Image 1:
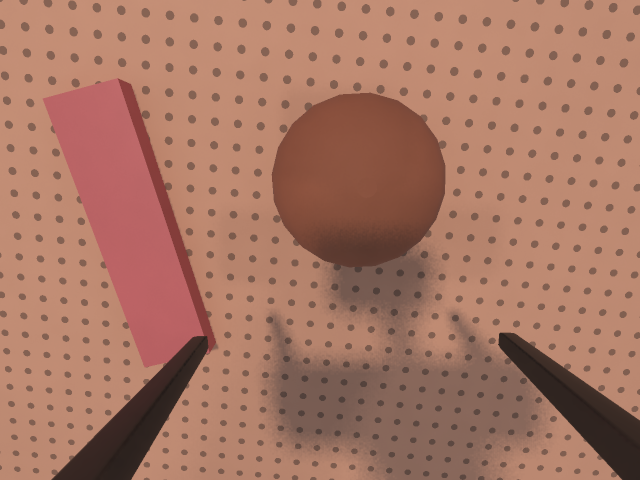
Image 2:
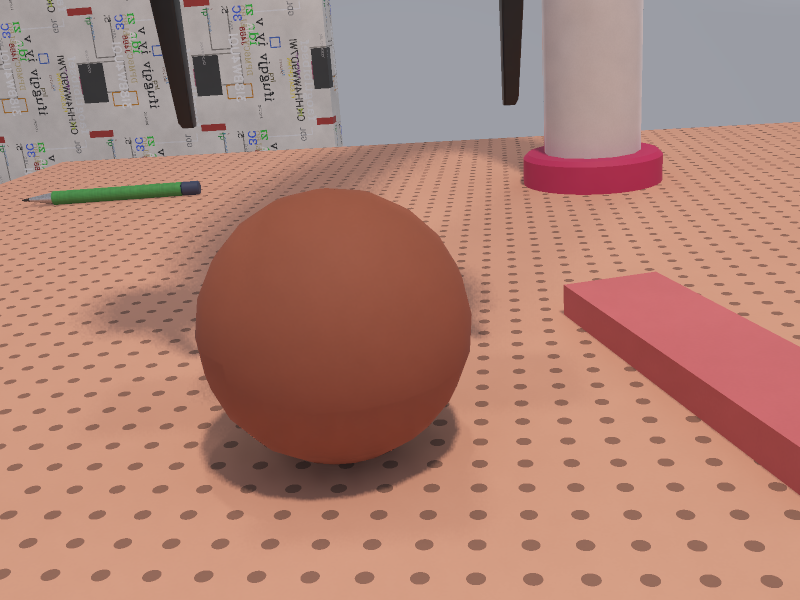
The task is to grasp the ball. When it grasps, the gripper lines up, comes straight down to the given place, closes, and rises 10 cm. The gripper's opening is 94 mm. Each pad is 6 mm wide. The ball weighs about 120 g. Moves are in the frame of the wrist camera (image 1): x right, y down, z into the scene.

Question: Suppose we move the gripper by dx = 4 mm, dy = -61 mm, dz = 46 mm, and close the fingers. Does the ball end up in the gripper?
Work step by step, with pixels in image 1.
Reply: Open fingertips: [248, 179] and [454, 176]
Their height above the table: 29 mm
Way in: clear.
The fingers overlap it by 44 mm from their tips.
Width at the pads: 72 mm
Once gripped, the pads press on it head-on.
Weight: about 120 g
Center of mass: [356, 183], 3 mm horizontally from the middle of where it's gripped
The pads can hold that.
Answer: Yes
